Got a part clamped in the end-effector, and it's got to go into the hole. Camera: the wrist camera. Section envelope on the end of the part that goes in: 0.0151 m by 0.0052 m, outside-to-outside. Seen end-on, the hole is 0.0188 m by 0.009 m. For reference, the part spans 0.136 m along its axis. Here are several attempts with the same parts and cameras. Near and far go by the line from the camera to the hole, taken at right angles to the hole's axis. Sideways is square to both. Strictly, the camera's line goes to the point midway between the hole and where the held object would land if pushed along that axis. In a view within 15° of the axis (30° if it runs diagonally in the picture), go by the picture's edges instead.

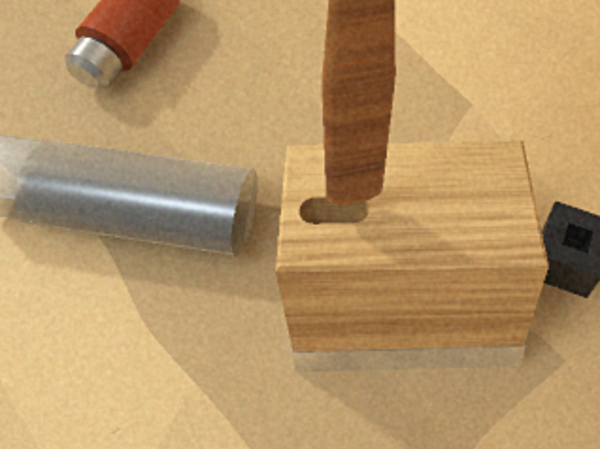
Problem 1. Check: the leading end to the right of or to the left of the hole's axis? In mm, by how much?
Right, 5.6 mm
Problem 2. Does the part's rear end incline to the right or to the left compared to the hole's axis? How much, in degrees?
Right, 2°
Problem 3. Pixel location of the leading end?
(354, 197)
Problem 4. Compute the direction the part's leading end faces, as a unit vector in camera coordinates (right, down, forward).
[-0.06, 0.50, 0.86]

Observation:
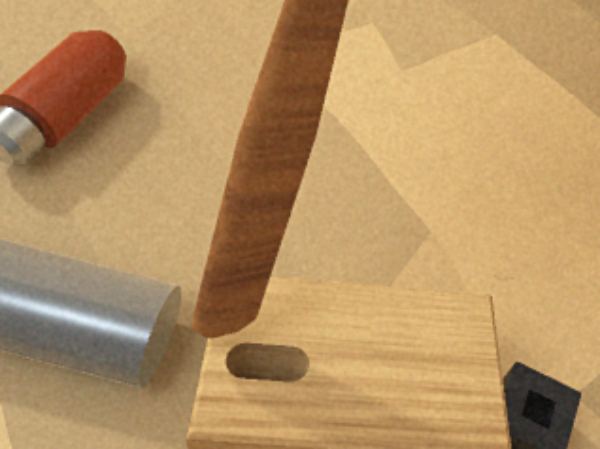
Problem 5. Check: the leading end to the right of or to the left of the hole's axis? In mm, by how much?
Left, 10.3 mm
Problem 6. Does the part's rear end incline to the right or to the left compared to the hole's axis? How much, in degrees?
Right, 11°
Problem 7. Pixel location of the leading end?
(221, 329)
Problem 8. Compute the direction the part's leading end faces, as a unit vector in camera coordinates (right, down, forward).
[-0.31, 0.78, 0.54]

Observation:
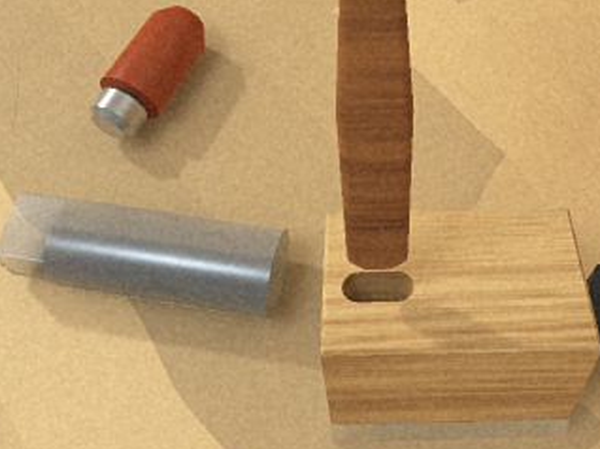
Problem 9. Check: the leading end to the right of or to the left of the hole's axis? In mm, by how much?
0.0 mm
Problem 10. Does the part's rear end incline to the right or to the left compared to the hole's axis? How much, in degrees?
0°
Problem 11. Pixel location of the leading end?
(377, 264)
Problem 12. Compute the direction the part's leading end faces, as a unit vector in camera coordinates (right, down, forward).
[0.00, 0.67, 0.75]

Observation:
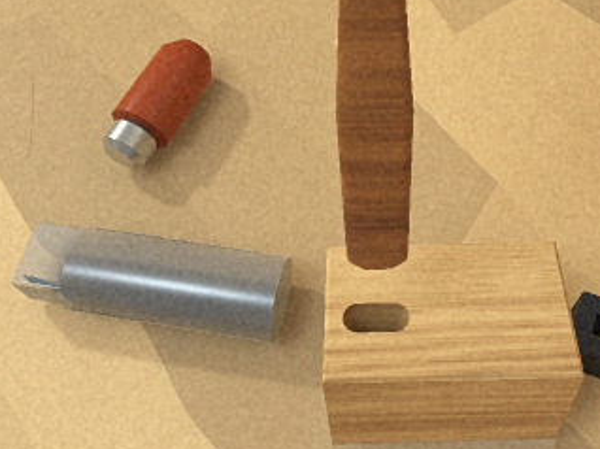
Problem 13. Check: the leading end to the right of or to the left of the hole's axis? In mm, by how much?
Right, 0.7 mm
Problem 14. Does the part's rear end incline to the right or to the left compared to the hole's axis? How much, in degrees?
0°
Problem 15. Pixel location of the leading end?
(377, 264)
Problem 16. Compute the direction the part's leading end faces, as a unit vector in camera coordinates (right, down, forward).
[0.00, 0.67, 0.75]

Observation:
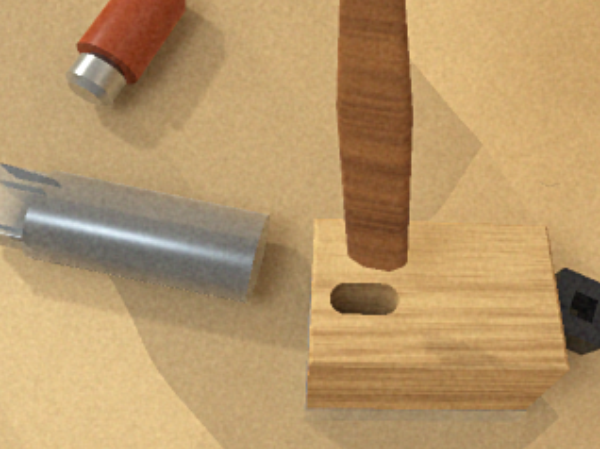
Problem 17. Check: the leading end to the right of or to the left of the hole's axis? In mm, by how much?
Right, 1.3 mm
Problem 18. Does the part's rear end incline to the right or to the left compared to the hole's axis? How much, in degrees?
Left, 7°
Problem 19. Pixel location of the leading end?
(377, 264)
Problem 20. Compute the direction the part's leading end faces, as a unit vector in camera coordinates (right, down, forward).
[0.00, 0.67, 0.75]

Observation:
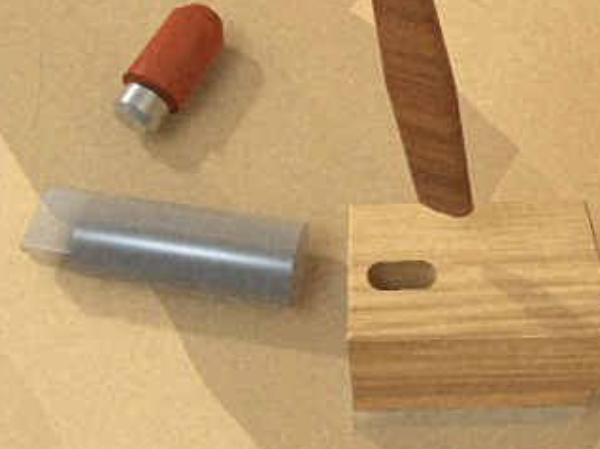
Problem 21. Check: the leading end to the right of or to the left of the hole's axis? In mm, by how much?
Right, 10.6 mm
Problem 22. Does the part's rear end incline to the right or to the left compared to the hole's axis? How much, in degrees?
Left, 9°
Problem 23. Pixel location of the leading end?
(446, 209)
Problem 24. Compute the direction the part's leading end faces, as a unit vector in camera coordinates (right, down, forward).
[0.16, 0.53, 0.83]

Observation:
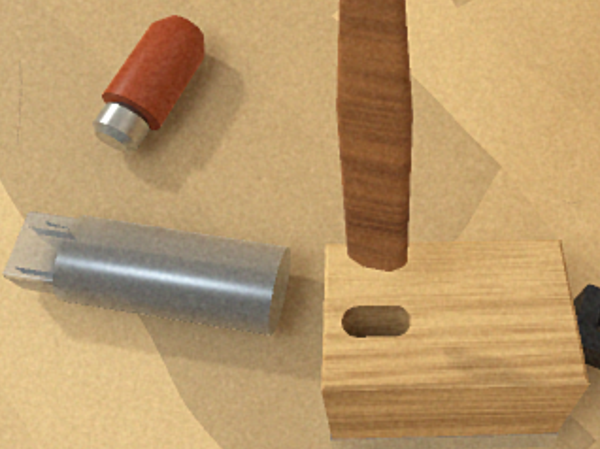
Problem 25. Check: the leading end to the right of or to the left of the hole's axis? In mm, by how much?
Right, 0.7 mm
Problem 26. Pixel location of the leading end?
(377, 264)
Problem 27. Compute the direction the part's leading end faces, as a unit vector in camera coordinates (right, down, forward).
[0.00, 0.67, 0.75]

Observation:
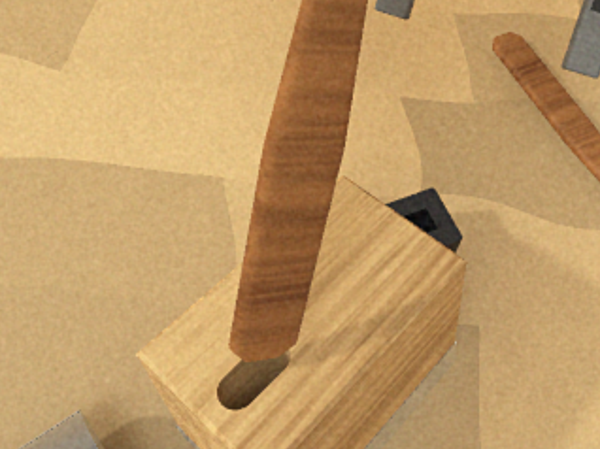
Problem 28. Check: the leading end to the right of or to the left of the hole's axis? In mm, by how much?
Right, 2.6 mm
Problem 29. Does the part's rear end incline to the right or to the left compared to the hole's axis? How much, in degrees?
Right, 19°
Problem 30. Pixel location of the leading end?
(261, 354)
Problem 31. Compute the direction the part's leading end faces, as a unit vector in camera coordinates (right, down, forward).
[-0.23, 0.83, 0.51]
